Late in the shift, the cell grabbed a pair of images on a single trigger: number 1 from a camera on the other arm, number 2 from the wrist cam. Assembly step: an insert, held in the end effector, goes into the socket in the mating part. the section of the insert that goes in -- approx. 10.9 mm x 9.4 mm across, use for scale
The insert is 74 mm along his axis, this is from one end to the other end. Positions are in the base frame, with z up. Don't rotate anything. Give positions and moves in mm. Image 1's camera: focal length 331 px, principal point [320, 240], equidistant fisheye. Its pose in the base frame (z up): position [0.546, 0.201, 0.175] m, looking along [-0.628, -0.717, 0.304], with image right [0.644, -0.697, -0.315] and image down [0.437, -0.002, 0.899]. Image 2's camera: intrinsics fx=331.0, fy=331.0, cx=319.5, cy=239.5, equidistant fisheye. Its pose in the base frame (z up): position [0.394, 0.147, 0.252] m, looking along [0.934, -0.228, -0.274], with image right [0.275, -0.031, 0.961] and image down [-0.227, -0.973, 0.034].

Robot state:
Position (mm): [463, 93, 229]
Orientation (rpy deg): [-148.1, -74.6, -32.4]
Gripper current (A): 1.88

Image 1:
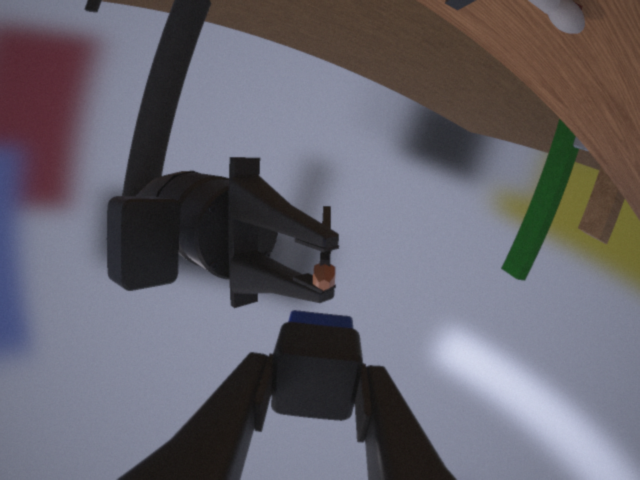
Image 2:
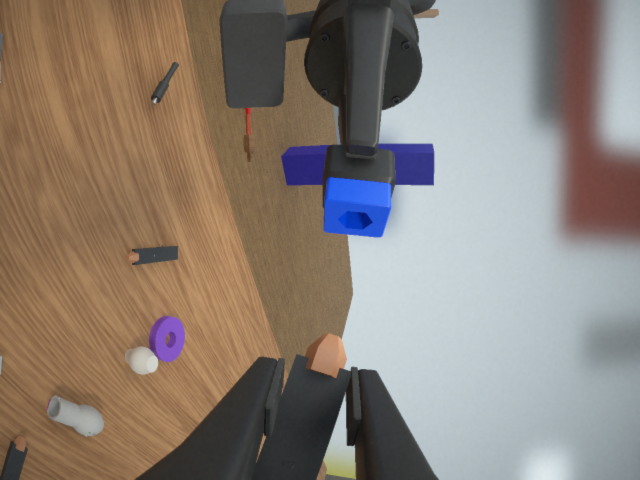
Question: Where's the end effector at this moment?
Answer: [463, 93, 229]
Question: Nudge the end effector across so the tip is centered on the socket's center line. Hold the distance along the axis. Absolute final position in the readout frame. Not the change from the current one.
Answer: [464, 93, 232]
